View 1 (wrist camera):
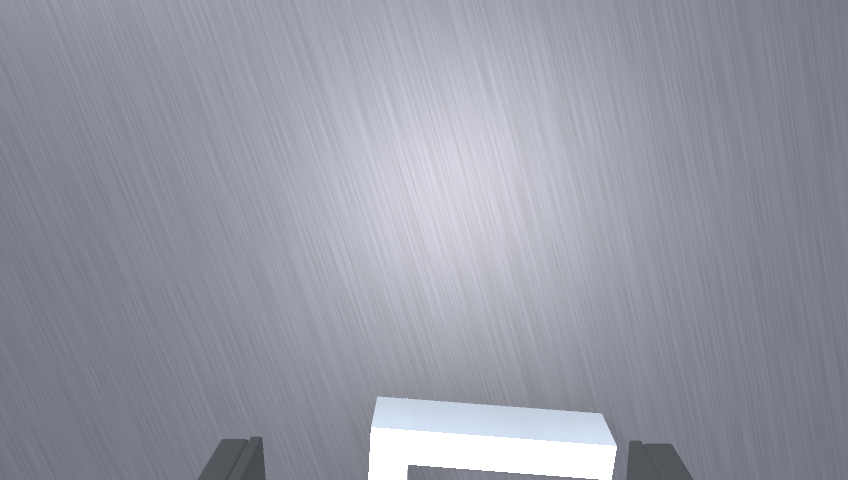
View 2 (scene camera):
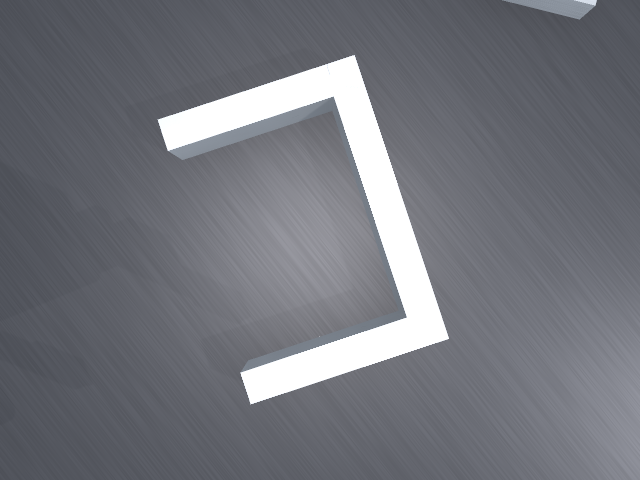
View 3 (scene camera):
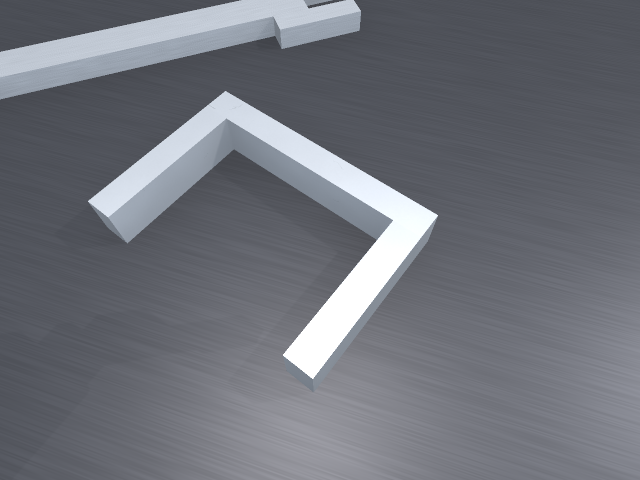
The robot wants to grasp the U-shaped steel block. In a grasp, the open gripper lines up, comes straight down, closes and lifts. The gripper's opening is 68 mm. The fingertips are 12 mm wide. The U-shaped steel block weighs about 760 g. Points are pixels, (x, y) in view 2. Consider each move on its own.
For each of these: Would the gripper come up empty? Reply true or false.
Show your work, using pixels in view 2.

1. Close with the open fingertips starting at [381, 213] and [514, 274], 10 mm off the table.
Way in: a finger hits the U-shaped steel block at [376, 221].
Answer: true

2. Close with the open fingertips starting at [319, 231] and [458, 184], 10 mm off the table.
Way in: clear.
The fingers overlap it by 13 mm from their tips.
Width at the pads: 14 mm
Once gripped, the pads press on it head-on.
Weight: about 760 g
Center of mass: [332, 220], 25 mm horizontally from the middle of where it's gripped
The pads can hold that.
Answer: false

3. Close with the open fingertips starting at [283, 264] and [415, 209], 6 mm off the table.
Way in: clear.
The fingers overlap it by 18 mm from their tips.
Width at the pads: 15 mm
Once gripped, the pads press on it about 5° from head-on.
Weight: about 760 g
Center of mass: [332, 220], 26 mm horizontally from the middle of where it's gripped
The pads can hold that.
Answer: false
